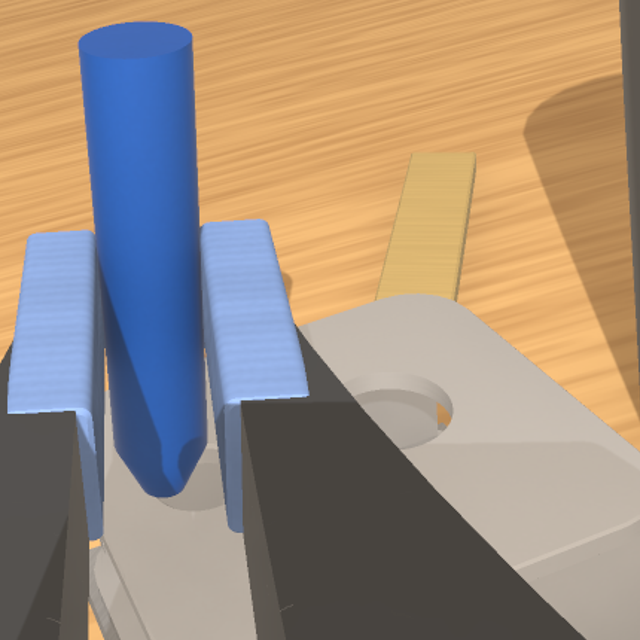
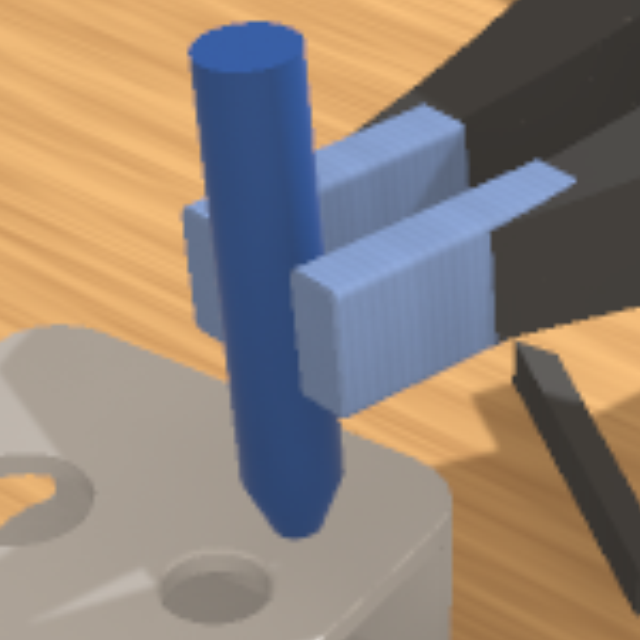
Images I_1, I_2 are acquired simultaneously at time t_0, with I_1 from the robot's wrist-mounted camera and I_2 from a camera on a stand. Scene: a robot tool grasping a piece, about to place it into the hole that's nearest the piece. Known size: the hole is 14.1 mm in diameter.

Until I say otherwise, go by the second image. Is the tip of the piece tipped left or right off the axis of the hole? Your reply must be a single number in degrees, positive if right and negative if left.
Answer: +4
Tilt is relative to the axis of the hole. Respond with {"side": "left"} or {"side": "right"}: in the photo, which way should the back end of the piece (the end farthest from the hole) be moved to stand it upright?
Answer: {"side": "right"}
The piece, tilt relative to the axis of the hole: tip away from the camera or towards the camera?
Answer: Towards
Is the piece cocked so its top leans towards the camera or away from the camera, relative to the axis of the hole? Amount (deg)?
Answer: 4° away
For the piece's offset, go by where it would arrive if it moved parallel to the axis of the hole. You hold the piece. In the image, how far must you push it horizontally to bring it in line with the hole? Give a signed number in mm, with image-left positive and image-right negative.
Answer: +11 mm
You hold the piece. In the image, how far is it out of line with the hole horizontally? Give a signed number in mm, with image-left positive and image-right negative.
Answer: -11 mm
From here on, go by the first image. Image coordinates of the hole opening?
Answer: x=199, y=476
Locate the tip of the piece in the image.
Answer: x=163, y=482
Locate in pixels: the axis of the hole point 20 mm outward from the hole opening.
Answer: x=180, y=370
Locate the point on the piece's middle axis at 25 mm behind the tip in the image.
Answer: x=154, y=335
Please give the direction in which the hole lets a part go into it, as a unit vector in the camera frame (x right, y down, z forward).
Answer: [0.17, 0.85, 0.49]
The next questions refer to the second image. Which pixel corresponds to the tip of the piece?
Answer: x=297, y=524
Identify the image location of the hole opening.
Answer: x=215, y=585
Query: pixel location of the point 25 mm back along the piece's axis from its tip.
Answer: x=279, y=354
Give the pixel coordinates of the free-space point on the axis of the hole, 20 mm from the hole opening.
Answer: x=209, y=460
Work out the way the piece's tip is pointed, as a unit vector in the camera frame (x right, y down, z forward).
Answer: [0.07, 0.80, 0.59]
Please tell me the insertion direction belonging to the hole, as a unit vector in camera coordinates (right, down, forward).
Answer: [0.00, 0.76, 0.65]
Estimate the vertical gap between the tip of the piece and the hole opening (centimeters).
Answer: 0.8
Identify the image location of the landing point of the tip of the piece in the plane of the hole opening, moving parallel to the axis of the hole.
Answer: x=299, y=573
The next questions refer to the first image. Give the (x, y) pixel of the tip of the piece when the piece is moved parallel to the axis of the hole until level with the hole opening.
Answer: x=171, y=524
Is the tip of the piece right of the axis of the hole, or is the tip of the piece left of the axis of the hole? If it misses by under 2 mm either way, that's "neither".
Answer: Left
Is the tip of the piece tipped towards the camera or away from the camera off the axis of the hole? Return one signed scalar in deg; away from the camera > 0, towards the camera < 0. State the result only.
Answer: 0
